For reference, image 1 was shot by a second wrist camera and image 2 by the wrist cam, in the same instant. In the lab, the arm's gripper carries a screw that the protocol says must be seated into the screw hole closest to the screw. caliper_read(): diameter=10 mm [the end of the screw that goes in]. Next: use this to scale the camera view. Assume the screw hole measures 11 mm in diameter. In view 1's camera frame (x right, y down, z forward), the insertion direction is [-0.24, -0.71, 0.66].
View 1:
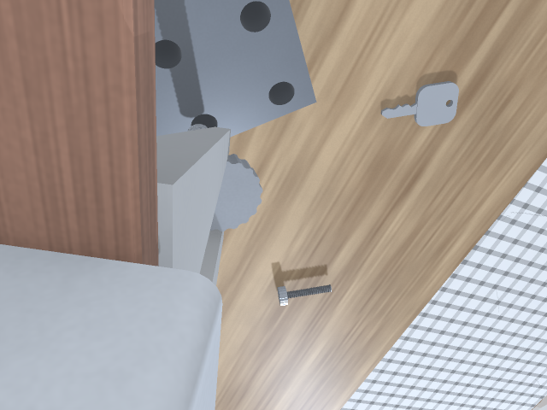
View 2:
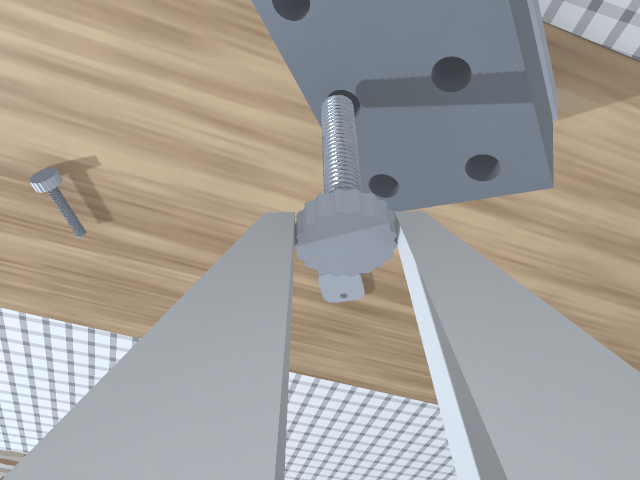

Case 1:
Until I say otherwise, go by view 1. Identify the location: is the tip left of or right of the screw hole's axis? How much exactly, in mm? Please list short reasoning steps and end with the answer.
Tip at [198, 135], screw hole at [204, 125]
Gap along the axis ≈ 6.3 mm
Pushed straight in, it lands at [196, 125]
Its miss has a component of 7.8 px left
Scale that way ≈ 2.44 px/mm
Offset = 7.8 / 2.44 = 3.2 mm
Final answer: left, 3.2 mm
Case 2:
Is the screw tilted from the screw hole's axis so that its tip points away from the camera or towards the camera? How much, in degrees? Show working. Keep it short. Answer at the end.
Tip at [198, 135]
50 mm back along its center line: [222, 192]
If it were straight, that would be at [218, 227]
The difference has a component of 29.3 px towards the camera
At about 2.11 px/mm, that's 29.3 / 2.11 = 13.9 mm
Its back end leans asin(13.9 / 50) = 16° that way, so its tip points away from the camera
Final answer: away, 16°
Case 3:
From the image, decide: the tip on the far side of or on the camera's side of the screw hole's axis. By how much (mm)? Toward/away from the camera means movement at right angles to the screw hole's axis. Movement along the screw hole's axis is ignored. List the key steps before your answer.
View 1: tip at [198, 135], screw hole at [204, 125]
View 2: tip at [337, 107], screw hole at [343, 105]
Let g be the gap along the axis, d the offset away from view 1's camera, and s the offset to the right in view 1
s ≈ -3.2 mm
In view 1 it looks 3.4 mm out along the axis: 0.6 g + 0.8 d + 0.01 s = 3.4
In view 2 it looks -1.3 mm across the axis (right is positive): -0.85 d + 0.52 s = -1.3
Solving: g = 6.3 mm, d = -0.4 mm
Final answer: camera's side, 0.4 mm
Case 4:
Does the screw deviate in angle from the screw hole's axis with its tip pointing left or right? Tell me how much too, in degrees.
left, 4°
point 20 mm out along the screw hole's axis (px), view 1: [211, 156]
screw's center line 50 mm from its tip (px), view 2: [345, 234]
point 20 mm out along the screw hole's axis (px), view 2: [326, 144]
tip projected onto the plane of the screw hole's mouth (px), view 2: [342, 96]
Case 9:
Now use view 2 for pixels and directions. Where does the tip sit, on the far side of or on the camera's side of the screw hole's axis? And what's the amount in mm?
camera's side, 3.0 mm
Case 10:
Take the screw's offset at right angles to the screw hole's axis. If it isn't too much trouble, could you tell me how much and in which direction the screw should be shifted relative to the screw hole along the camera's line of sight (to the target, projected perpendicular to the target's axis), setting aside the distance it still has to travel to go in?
3.0 mm away from the camera
